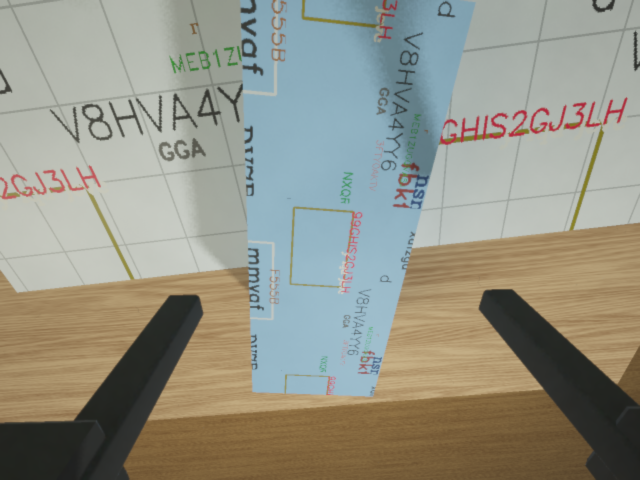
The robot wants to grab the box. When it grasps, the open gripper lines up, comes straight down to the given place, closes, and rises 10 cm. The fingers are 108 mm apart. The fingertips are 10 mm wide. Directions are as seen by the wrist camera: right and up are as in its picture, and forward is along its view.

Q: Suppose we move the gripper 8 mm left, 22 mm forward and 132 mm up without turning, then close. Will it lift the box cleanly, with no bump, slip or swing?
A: No.
